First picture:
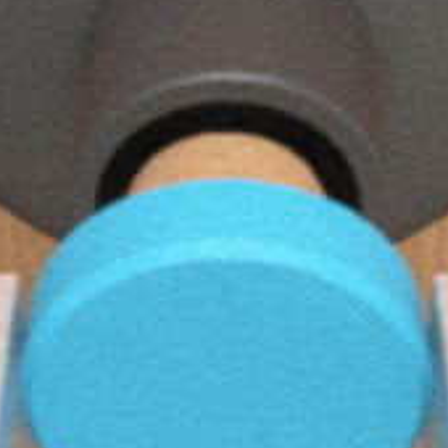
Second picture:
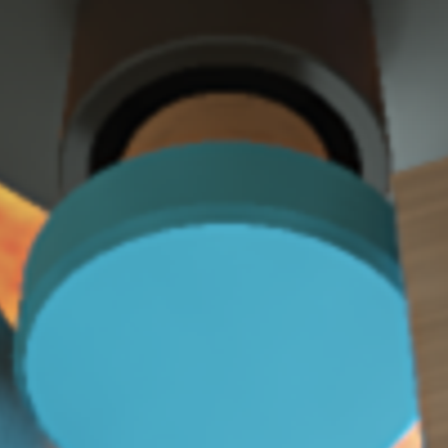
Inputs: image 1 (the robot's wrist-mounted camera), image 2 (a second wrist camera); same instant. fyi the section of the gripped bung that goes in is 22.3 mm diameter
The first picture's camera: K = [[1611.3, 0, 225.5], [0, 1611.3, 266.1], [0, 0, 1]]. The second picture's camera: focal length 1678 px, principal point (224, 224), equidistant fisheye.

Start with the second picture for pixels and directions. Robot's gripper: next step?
It's lined up and straight, so guide it straight in.
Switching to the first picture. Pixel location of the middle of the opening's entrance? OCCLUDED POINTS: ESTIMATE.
(228, 211)
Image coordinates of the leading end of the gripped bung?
(225, 214)
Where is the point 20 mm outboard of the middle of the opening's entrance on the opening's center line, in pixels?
(227, 373)
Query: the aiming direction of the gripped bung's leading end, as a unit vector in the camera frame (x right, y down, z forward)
[0.00, -0.65, 0.76]
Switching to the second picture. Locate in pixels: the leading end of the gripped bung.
(225, 176)
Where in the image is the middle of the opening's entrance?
(224, 177)
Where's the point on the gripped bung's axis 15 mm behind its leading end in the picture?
(225, 299)
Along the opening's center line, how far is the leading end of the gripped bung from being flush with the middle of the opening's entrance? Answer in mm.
0.2 mm
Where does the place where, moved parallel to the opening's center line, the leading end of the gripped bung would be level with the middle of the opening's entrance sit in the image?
(225, 175)
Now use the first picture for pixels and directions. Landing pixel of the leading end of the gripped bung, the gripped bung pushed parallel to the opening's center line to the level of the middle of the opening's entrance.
(226, 213)
